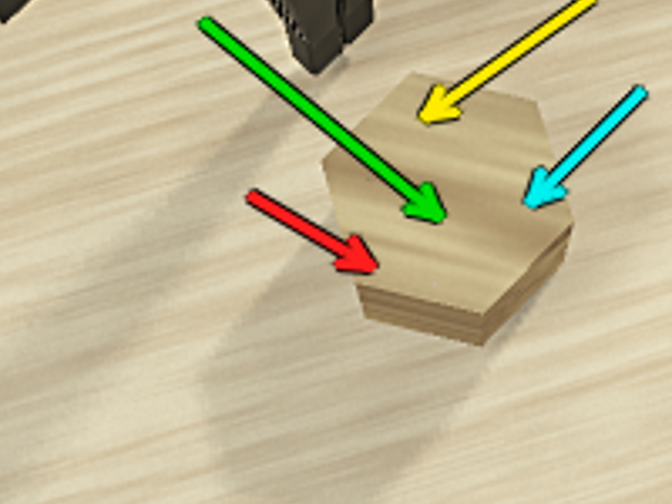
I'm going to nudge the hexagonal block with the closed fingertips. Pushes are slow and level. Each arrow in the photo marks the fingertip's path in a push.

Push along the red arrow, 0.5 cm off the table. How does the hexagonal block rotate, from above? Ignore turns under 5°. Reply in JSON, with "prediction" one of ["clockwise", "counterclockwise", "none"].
{"prediction": "counterclockwise"}

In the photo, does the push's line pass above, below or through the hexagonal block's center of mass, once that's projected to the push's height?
Below it

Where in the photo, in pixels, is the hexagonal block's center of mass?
(447, 214)

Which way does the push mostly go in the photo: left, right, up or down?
right

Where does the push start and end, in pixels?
From (252, 196) to (369, 265)
